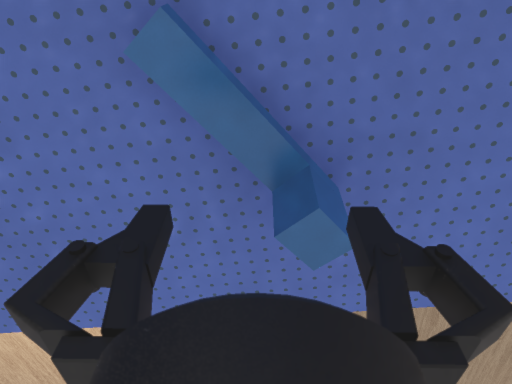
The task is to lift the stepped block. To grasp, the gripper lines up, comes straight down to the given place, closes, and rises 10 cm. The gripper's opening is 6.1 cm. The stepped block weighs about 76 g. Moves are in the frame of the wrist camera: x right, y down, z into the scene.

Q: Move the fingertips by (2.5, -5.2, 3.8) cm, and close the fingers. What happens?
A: The fingers miss it, and close on air.
